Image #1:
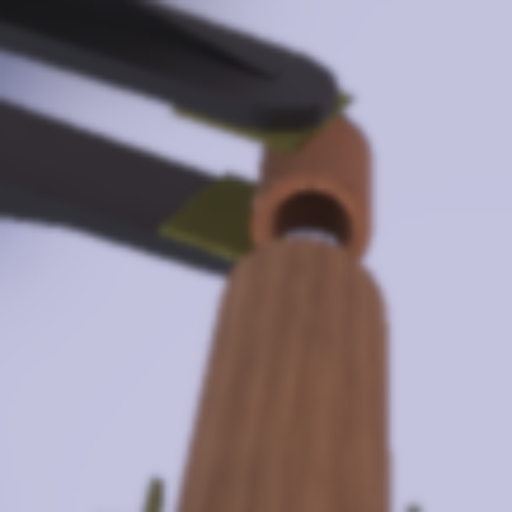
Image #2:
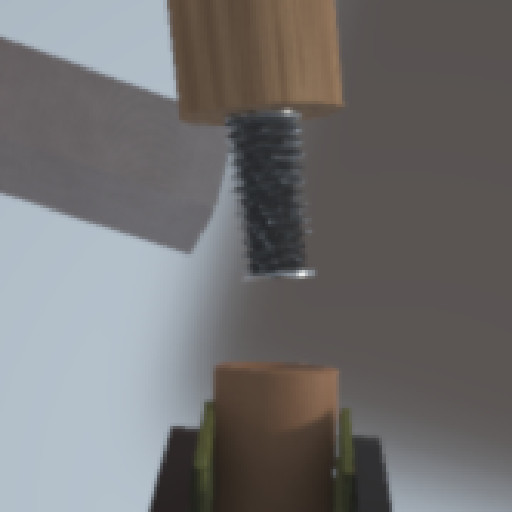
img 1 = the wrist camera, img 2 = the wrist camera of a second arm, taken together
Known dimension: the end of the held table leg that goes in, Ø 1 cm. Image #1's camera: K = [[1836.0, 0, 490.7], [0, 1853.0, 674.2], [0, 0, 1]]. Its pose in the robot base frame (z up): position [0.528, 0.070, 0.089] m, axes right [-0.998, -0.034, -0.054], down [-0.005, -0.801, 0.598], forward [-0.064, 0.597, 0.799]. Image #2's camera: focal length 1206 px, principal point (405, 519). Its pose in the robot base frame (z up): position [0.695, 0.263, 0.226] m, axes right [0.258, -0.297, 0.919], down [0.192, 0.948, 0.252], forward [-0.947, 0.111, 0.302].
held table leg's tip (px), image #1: (308, 266)
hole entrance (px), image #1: (312, 229)
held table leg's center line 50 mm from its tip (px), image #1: (293, 419)
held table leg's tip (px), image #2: (278, 278)
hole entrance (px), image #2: (276, 365)
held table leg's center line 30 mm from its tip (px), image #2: (254, 34)
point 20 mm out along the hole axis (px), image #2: (280, 210)
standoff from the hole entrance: 1.14 cm
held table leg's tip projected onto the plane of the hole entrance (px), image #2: (276, 366)
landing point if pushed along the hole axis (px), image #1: (310, 228)
